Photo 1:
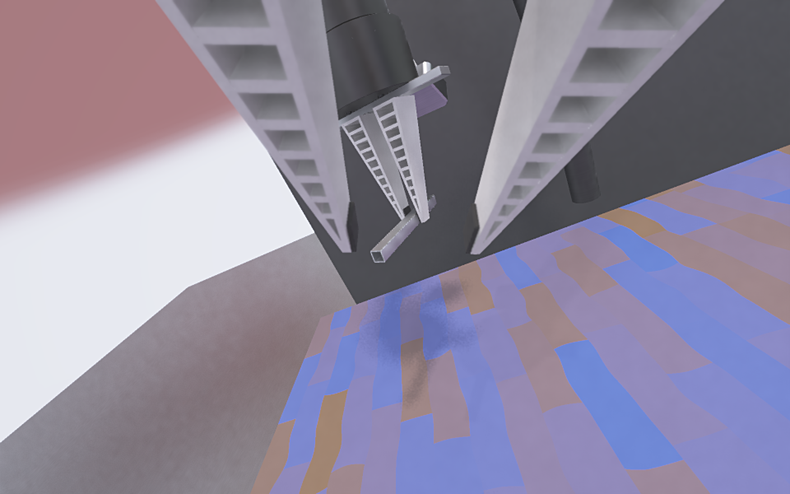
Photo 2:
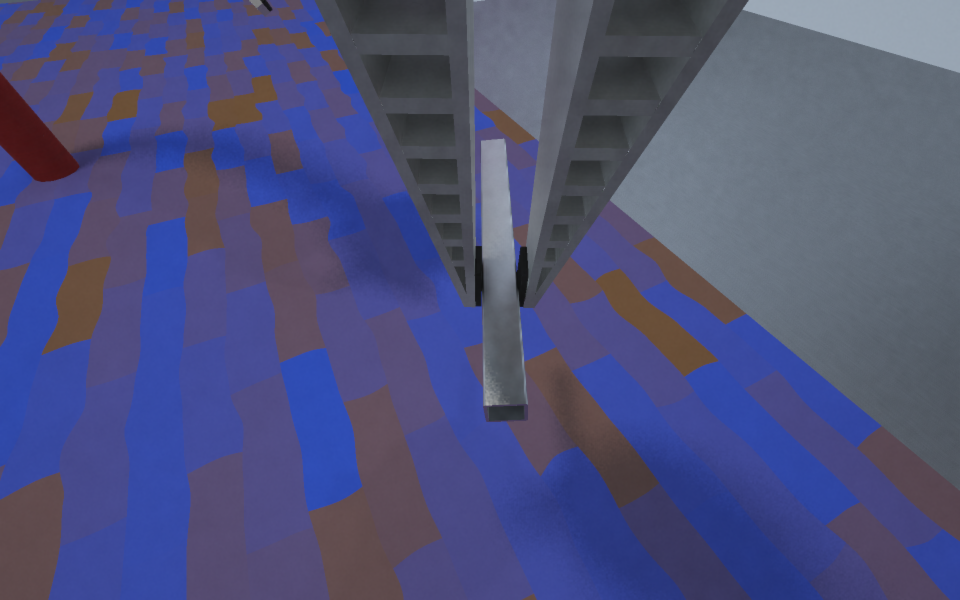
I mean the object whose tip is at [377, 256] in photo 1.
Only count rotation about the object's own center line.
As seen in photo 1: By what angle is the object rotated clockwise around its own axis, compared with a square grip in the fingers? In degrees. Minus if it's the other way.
5
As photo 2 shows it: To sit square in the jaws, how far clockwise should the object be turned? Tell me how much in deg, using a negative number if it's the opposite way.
5
